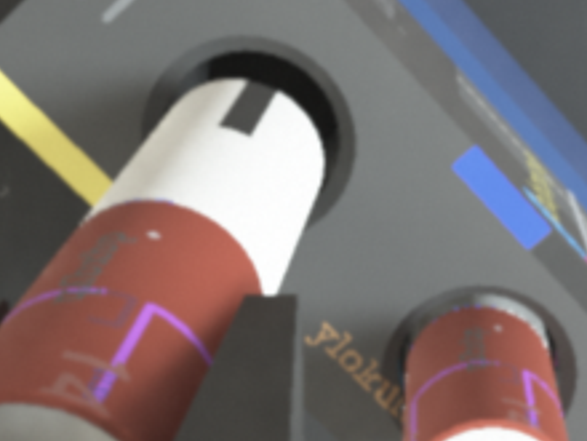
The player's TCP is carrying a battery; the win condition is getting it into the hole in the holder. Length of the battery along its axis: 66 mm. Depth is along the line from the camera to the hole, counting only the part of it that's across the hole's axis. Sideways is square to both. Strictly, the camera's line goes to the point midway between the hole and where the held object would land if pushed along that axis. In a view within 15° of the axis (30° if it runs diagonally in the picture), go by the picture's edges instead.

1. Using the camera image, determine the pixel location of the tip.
[241, 157]
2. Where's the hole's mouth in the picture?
[249, 141]
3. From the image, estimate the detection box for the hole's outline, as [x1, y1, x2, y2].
[159, 53, 338, 226]
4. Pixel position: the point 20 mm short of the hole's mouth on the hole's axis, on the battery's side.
[222, 191]
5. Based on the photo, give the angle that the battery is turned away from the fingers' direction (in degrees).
5 degrees
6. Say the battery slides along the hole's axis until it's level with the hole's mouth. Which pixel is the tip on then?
[247, 146]
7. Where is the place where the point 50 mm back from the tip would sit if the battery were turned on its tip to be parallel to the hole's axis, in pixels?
[149, 328]
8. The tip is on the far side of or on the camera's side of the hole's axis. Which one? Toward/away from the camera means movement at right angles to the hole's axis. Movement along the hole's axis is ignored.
far side
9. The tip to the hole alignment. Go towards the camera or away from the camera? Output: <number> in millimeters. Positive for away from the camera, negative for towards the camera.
-0.6
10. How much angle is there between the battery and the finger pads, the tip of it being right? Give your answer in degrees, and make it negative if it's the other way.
5
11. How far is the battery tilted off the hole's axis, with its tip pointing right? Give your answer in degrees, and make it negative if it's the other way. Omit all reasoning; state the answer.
1
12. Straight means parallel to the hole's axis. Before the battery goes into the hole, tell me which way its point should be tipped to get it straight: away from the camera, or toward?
Away
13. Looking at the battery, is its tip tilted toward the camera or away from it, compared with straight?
toward
